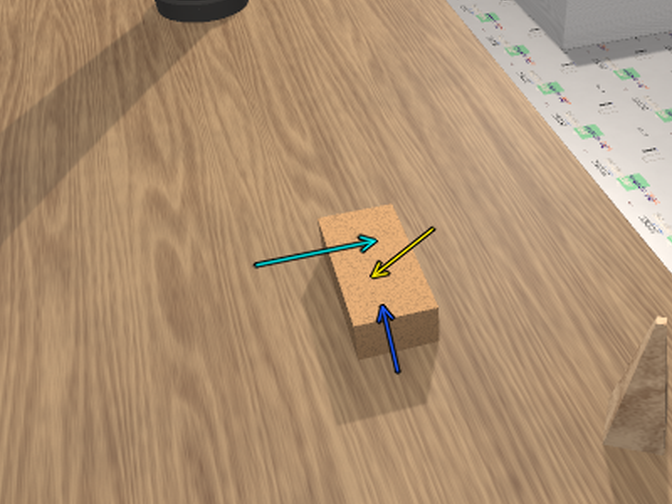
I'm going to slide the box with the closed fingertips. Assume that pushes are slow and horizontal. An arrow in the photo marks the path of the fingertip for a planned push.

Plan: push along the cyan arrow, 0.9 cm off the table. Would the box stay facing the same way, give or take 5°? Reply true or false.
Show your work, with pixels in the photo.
The push goes from (256, 265) to (374, 241).
In the photo, it goes mostly right.
The center of mass is at (376, 277). Projected to the push's height, it's at (376, 283).
The push's line passes above the center of mass.
Pushing right, above the center of mass, turns it clockwise.
Answer: false
